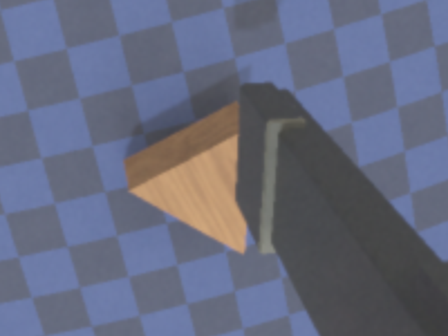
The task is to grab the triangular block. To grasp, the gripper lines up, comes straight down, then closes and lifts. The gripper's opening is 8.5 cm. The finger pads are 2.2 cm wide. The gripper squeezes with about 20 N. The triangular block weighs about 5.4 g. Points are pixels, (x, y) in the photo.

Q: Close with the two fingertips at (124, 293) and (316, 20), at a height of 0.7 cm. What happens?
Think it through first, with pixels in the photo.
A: Way in: clear.
The fingers overlap it by 1.2 cm from their tips.
Width at the pads: 2.7 cm
Once gripped, the pads press on it head-on.
Weight: about 5.4 g
Center of mass: (202, 176), 0.3 cm horizontally from the middle of where it's gripped
The pads can hold that.
Answer: It's held firmly, and lifts cleanly.
